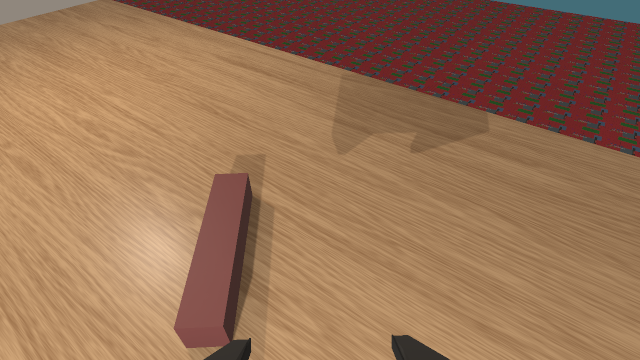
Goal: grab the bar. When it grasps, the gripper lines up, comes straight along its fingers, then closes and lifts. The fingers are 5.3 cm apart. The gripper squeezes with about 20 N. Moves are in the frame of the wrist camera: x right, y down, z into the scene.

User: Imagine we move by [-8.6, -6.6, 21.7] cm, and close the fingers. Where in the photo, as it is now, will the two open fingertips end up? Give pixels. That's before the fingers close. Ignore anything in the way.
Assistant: [208, 175] and [261, 174]

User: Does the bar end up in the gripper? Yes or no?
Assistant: Yes

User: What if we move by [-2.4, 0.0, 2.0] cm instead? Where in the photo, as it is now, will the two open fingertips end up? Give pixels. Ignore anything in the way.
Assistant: [204, 322] and [326, 319]

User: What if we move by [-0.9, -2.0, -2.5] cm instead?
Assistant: [203, 316] and [376, 311]

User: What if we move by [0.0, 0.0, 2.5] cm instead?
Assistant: [262, 318] and [379, 315]

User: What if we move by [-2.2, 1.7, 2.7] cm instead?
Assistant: [213, 354] and [330, 351]
